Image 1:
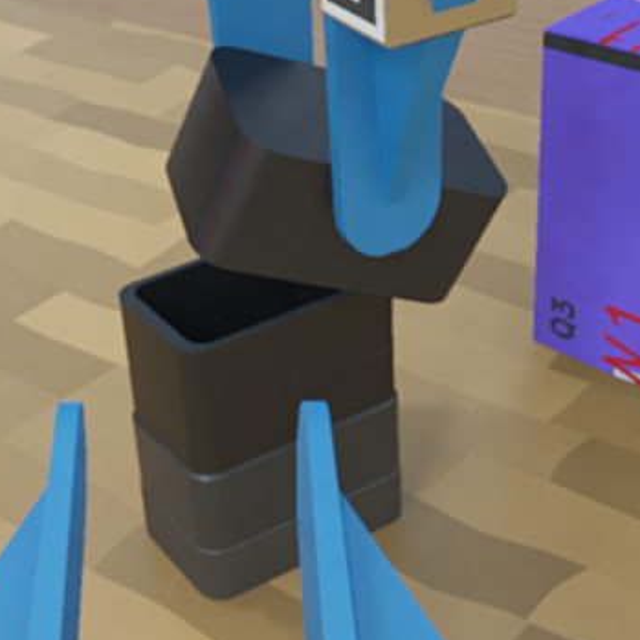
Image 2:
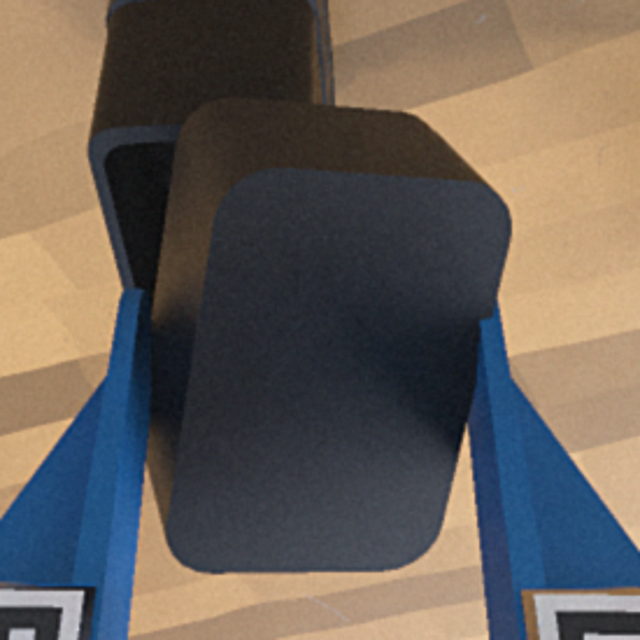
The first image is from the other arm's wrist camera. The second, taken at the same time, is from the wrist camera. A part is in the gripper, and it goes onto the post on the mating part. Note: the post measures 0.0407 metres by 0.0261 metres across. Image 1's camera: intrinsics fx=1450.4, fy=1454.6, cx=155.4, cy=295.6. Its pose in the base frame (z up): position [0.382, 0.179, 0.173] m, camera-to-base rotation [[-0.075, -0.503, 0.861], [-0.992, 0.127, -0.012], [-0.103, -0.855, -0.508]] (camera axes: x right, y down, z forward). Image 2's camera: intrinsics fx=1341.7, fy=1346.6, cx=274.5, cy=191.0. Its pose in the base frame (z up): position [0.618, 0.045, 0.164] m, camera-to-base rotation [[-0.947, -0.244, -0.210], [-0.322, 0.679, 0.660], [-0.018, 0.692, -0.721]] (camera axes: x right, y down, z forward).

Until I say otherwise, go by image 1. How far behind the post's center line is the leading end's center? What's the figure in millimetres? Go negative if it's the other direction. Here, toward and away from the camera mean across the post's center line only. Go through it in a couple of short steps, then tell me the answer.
Image 1: leading end at (305, 230), post at (254, 282)
Image 2: leading end at (285, 291), post at (218, 249)
Let g be the gap along the axis, d the offset away from image 1's camera, and s the offset to the right in image 1
s ≈ 8.7 mm
In image 1 it looks 7.6 mm out along the axis: 0.86 g + 0.51 d - 0.01 s = 7.6
In image 2 it looks 7.8 mm across the axis (right is positive): -0.93 d + 0.36 s = 7.8
Solving: g = 11.9 mm, d = -5.0 mm
Final answer: -5.0

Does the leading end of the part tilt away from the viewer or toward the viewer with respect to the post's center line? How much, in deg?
away, 5°

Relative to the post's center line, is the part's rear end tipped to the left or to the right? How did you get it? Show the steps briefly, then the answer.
Leading end at (305, 230)
10 mm back along its center line: (329, 178)
If it were straight, that would be at (301, 173)
The difference has a component of 27.7 px to the right
At about 6.51 px/mm, that's 27.7 / 6.51 = 4.3 mm
Its rear end leans asin(4.3 / 10) = 25° that way, so its leading end points to the left
Final answer: right

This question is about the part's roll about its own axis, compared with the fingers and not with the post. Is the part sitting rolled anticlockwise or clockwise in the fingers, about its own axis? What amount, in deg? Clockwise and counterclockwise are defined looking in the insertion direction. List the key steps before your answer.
Across its leading end, its midline runs from (175, 206) to (426, 252)
Square in the fingers, that would run from (181, 221) to (417, 238)
So it's rolled about 10° clockwise
Final answer: clockwise, 10°

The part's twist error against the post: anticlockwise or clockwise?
The twist error is clockwise.

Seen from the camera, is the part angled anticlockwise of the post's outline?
No

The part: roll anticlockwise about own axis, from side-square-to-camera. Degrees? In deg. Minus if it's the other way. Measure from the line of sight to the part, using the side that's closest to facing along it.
29
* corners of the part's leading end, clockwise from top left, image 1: (158, 152), (398, 199), (456, 310), (194, 265)
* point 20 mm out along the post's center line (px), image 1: (245, 173)
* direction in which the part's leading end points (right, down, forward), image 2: [-0.23, -0.37, 0.90]
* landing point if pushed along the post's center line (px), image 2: (287, 216)
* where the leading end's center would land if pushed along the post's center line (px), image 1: (308, 294)

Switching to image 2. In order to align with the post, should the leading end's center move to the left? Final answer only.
yes

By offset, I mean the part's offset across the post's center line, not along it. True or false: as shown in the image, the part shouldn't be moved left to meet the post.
False
